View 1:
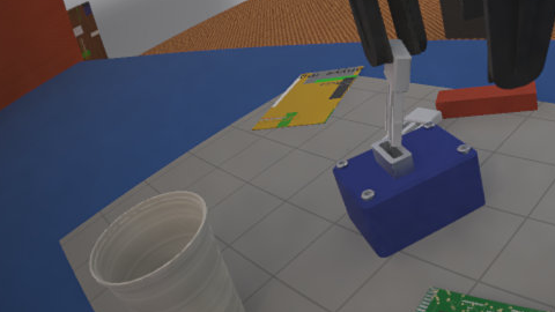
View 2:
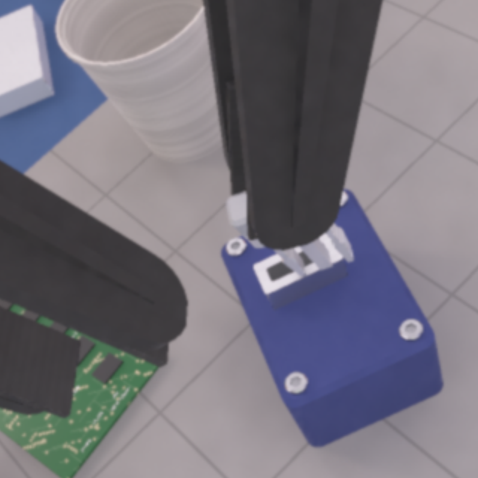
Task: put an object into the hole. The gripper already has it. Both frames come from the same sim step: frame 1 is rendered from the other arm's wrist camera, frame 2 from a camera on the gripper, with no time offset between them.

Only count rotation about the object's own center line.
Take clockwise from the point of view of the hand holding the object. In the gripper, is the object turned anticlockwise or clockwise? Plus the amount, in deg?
Clockwise, 12°

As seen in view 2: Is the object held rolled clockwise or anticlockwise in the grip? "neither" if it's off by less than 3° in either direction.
Clockwise

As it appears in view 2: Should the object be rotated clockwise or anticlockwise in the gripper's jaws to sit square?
Anticlockwise

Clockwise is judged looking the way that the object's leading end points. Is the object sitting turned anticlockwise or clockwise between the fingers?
Clockwise
